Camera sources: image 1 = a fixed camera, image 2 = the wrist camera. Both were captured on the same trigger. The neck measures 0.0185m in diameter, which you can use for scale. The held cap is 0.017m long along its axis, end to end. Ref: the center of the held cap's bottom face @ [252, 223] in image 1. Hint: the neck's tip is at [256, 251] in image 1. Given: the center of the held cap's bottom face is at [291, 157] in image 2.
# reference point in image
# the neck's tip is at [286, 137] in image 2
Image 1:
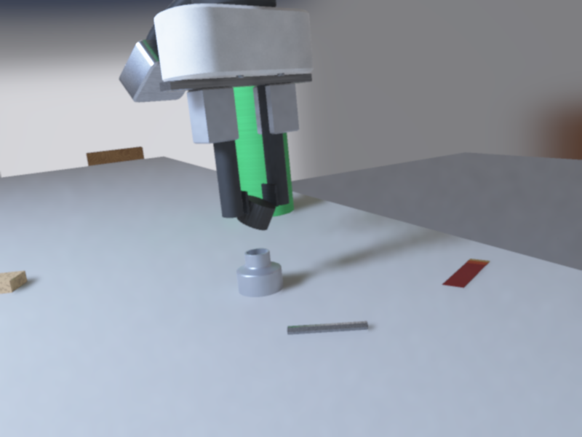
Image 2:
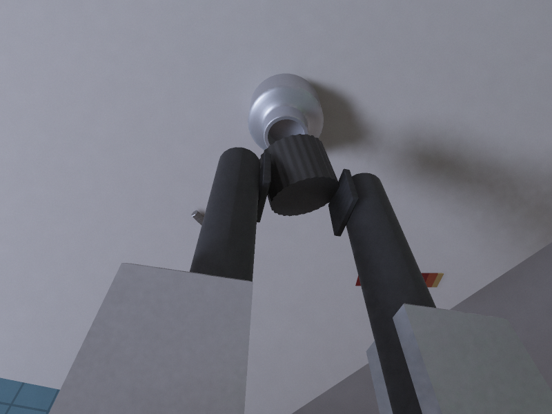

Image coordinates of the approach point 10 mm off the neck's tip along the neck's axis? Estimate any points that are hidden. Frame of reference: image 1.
[255, 238]

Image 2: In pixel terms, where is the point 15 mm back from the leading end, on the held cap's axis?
[303, 192]

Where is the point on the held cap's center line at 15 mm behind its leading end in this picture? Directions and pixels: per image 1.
[259, 204]

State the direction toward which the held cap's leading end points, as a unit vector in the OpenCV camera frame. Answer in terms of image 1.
[-0.37, 0.90, 0.22]

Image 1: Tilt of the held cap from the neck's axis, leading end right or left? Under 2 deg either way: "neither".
left

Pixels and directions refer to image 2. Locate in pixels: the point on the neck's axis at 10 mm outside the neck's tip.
[286, 148]

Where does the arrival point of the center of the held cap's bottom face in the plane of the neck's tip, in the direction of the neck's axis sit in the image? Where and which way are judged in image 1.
[255, 250]

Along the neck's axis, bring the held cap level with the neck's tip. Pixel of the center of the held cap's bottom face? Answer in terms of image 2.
[289, 131]

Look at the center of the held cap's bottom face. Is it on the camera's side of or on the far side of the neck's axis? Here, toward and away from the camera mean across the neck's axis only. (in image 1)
far side

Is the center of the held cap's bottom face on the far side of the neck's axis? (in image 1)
yes
